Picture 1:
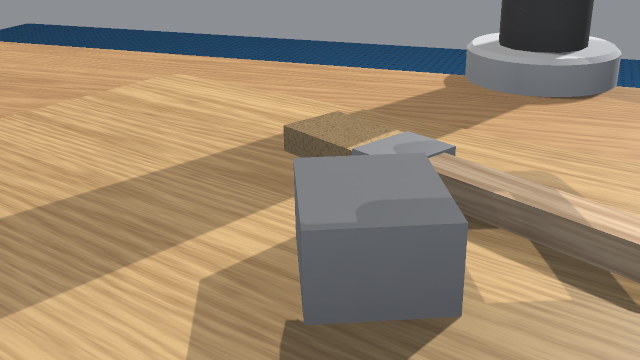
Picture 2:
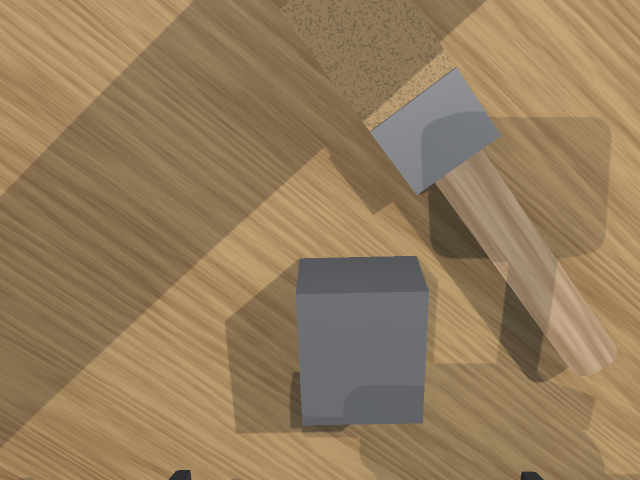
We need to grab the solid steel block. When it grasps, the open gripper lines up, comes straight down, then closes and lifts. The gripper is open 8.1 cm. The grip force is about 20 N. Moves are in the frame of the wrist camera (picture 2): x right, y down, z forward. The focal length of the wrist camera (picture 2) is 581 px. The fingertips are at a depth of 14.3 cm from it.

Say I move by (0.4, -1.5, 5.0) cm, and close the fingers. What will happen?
The fingers miss it, and close on air.

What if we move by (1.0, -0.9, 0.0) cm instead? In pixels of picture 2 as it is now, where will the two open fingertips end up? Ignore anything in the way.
(232, 440) and (562, 441)
